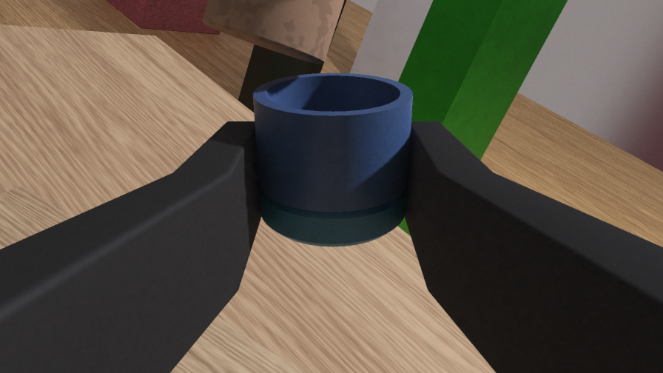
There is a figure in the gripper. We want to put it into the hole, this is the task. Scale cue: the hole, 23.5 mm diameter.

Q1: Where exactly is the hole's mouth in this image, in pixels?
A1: [332, 91]
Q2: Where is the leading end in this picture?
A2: [263, 44]
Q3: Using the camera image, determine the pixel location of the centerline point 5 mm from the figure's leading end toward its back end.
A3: [271, 17]
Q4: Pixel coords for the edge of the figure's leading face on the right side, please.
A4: [320, 64]
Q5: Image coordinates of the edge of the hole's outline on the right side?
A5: [399, 90]
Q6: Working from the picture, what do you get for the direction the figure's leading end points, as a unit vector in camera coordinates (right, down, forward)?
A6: [-0.31, 0.94, 0.16]
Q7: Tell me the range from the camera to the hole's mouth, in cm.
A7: 9.8 cm
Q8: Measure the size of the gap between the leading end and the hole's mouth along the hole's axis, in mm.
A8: 6.7
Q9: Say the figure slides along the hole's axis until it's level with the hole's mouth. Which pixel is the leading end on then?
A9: [265, 80]
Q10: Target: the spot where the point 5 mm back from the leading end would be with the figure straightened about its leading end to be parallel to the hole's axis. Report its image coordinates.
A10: [262, 16]
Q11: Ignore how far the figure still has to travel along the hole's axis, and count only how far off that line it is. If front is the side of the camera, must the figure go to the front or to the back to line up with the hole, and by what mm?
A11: To the front, 8.6 mm.
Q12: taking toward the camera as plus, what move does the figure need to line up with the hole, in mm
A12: +8.6 mm
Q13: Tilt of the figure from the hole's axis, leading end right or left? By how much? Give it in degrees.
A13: 19° left
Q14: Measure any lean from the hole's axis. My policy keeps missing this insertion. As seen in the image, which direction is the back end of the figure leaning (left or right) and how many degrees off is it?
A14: Right, 19 degrees
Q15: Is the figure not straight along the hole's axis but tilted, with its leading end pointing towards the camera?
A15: Yes
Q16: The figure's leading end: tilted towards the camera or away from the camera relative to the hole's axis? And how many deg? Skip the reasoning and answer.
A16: 15° towards
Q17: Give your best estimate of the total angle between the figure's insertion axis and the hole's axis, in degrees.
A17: 24
